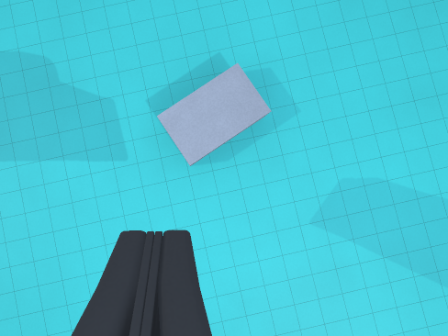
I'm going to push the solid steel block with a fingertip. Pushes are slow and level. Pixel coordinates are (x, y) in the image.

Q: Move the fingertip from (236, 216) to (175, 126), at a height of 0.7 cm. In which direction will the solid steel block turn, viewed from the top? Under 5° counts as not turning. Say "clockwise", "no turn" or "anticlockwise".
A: clockwise
